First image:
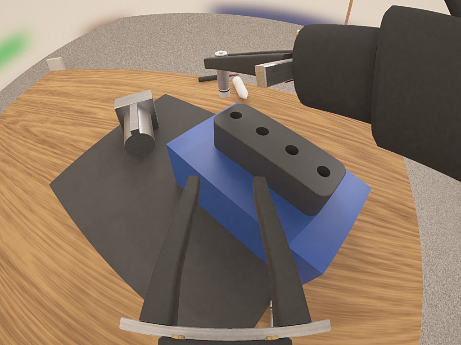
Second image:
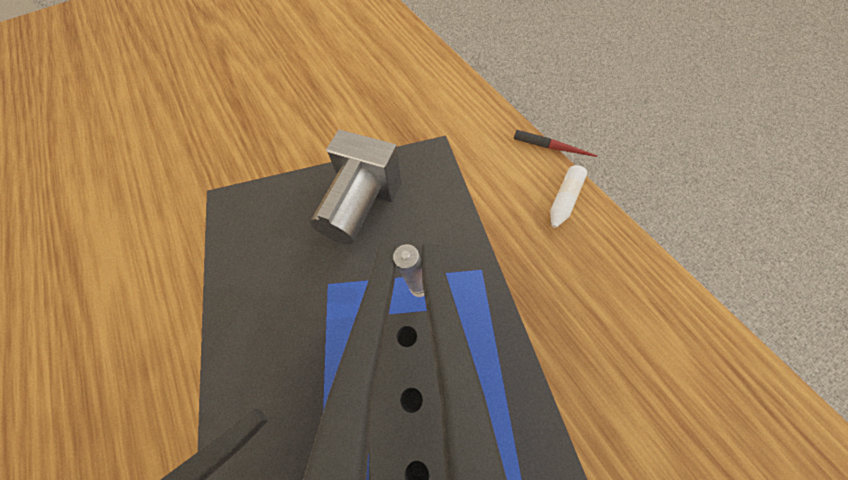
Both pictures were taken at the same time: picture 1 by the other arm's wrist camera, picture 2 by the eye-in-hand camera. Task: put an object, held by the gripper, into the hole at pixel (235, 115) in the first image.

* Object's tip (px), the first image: [224, 94]
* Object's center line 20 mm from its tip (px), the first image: [223, 76]
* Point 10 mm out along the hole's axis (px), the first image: [236, 105]
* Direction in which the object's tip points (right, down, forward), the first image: [0.05, 0.56, 0.83]
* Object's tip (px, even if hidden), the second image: [419, 287]
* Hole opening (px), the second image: [406, 336]
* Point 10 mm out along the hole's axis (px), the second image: [405, 333]
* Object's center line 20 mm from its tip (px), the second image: [414, 275]
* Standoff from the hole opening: 7 mm
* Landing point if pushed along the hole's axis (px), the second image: [420, 291]
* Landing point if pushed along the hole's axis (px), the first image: [224, 101]

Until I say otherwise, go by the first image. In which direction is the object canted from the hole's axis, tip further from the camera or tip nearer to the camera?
Further

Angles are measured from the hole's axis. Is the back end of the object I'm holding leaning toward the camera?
Yes.

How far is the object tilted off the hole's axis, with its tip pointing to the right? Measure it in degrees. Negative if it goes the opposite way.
5

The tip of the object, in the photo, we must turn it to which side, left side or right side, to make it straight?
left

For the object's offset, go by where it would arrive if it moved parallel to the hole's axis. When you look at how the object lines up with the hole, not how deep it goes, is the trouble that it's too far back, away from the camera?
Yes
